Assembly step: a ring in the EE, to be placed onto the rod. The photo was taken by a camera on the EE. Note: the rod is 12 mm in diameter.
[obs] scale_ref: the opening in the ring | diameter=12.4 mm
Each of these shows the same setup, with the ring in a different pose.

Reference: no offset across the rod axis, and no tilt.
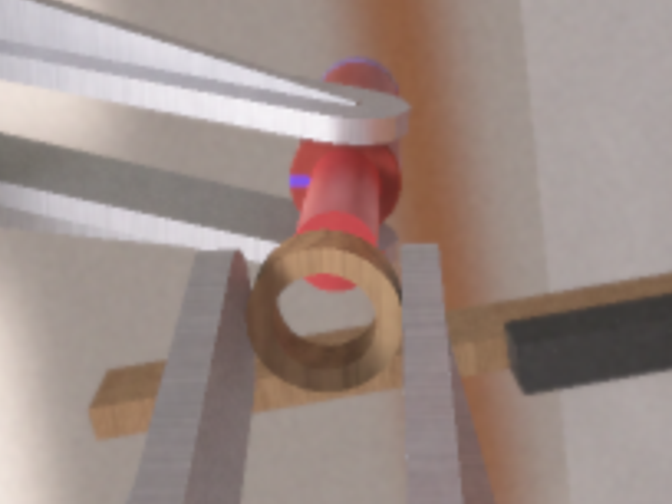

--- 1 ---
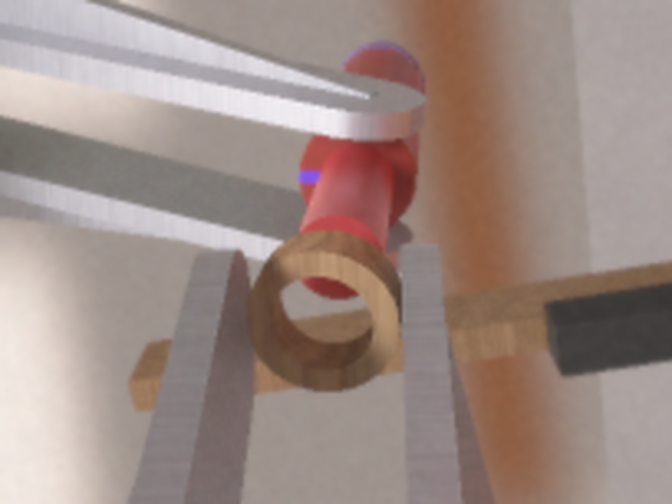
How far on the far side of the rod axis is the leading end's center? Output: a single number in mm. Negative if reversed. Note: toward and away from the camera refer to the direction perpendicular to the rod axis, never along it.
1.7

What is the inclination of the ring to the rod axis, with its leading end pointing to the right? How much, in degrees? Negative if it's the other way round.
3

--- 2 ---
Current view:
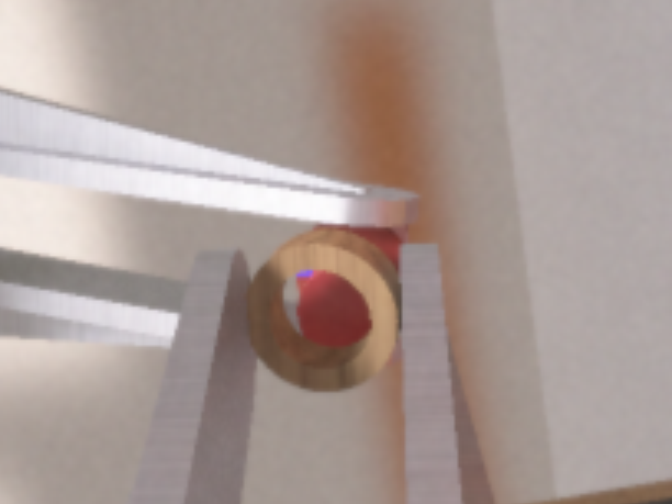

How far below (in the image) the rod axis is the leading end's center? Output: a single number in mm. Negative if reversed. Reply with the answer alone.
-3.1

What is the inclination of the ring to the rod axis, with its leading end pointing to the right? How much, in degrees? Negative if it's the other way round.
8
